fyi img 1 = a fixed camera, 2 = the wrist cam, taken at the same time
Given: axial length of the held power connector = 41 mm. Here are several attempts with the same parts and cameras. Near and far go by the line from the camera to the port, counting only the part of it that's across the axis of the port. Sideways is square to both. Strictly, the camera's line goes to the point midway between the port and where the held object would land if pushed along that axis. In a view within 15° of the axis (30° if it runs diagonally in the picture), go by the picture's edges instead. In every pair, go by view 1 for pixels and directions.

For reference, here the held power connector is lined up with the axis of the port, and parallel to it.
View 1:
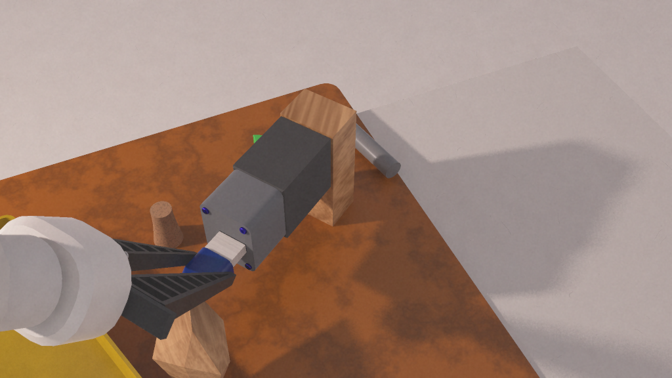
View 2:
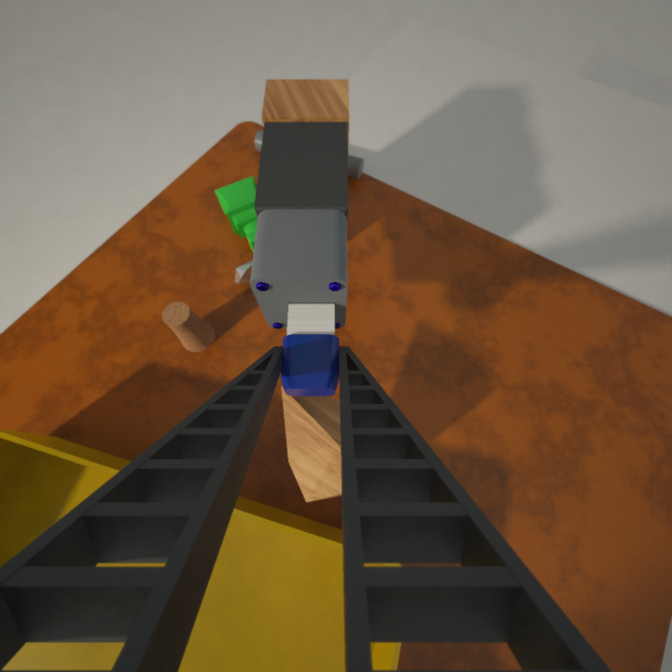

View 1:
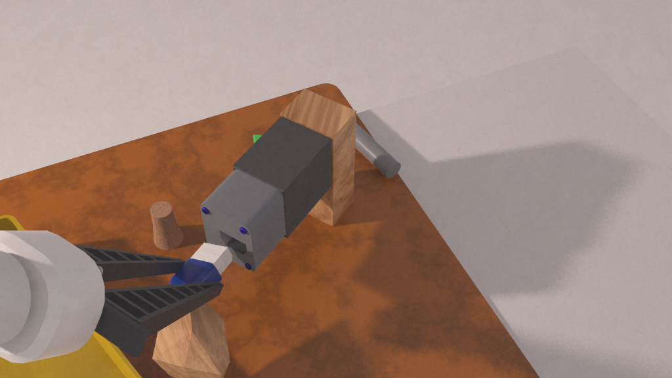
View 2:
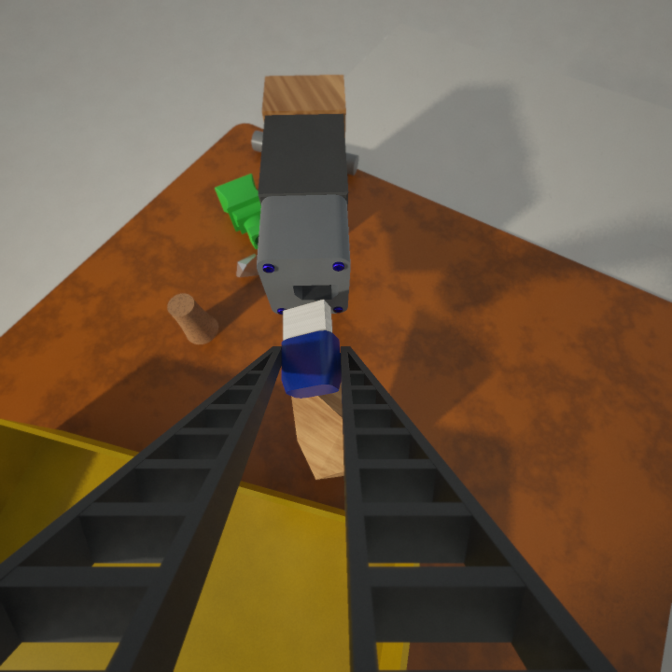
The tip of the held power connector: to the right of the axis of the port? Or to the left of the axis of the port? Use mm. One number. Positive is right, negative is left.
-3.1
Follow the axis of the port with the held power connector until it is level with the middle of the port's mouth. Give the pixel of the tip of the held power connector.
[229, 241]

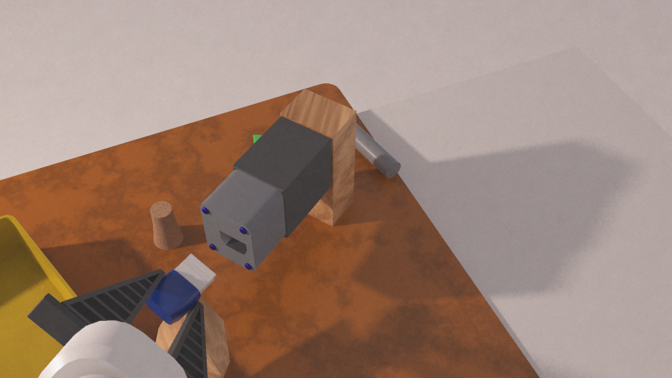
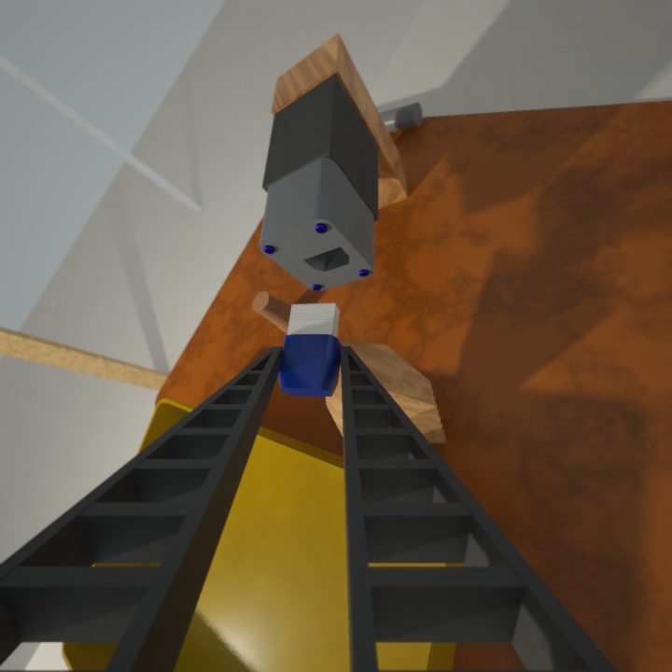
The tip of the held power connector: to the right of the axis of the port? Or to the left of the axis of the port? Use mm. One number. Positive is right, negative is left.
-4.5
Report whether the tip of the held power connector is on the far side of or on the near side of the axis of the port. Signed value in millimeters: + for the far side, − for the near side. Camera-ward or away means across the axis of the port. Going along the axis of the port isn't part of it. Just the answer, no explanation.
2.9
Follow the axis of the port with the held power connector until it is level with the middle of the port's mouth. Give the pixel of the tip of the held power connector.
[227, 240]

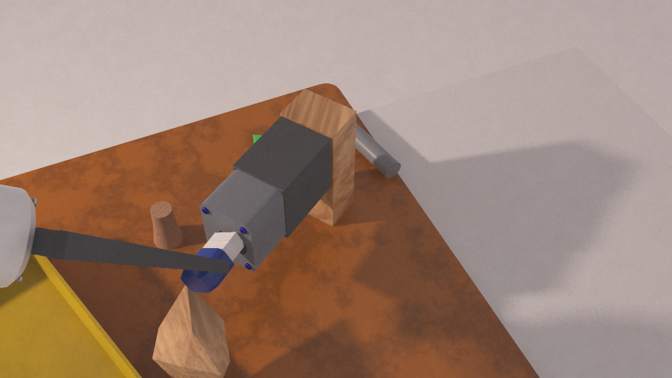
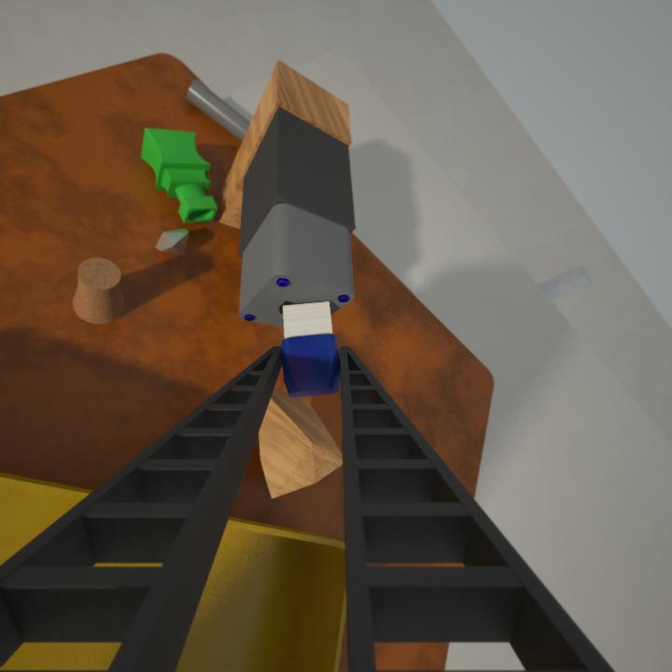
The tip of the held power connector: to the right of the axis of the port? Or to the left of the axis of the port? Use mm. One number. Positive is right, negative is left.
-3.2
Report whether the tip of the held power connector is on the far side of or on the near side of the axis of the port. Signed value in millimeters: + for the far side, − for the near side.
-6.3
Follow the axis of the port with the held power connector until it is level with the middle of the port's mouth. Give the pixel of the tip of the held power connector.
[232, 237]

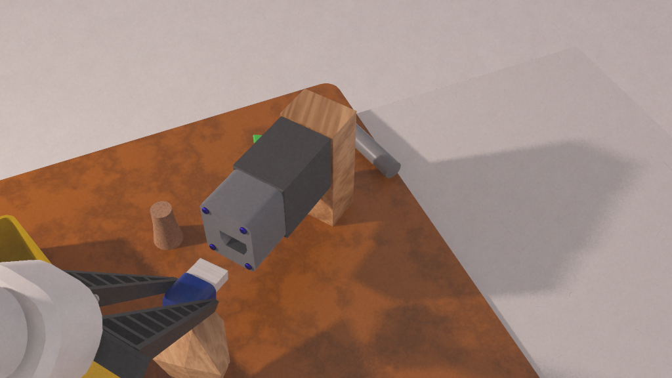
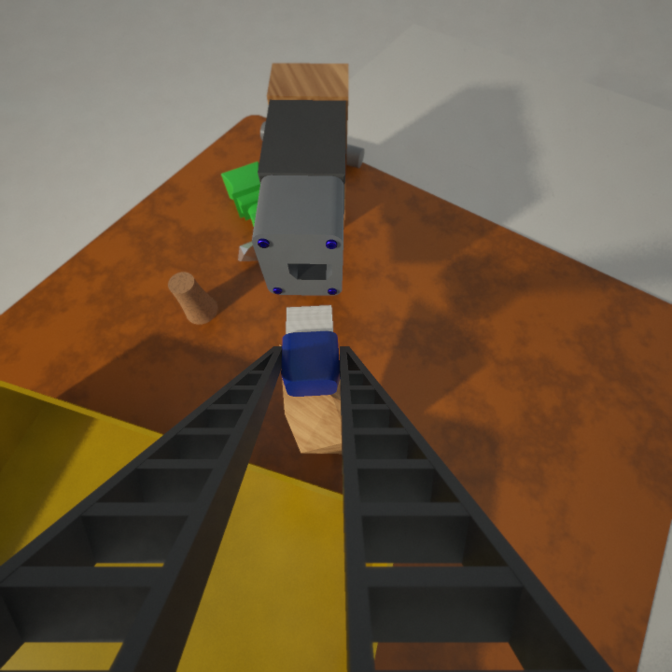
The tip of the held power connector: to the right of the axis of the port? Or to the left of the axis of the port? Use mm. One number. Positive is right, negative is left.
2.7
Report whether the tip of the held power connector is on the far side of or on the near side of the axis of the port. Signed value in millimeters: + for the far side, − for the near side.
4.0
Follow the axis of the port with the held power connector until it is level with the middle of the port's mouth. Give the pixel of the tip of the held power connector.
[234, 248]

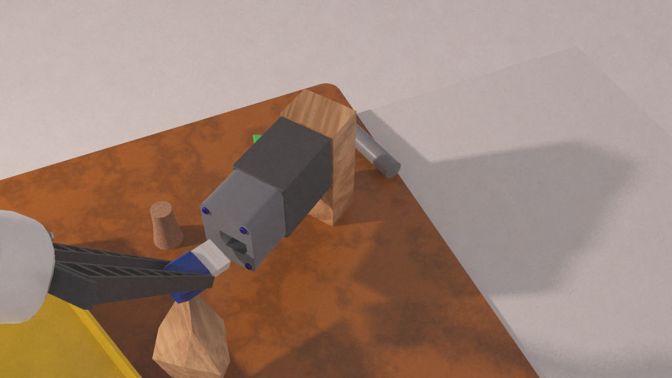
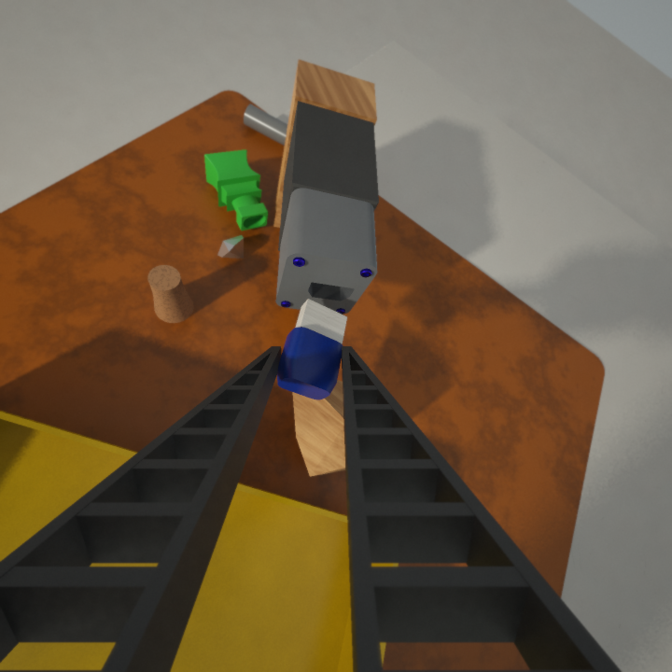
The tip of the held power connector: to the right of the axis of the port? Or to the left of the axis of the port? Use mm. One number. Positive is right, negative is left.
-2.0
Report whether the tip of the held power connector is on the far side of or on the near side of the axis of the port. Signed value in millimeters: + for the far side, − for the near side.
3.5
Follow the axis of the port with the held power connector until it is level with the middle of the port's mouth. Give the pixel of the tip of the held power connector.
[230, 243]
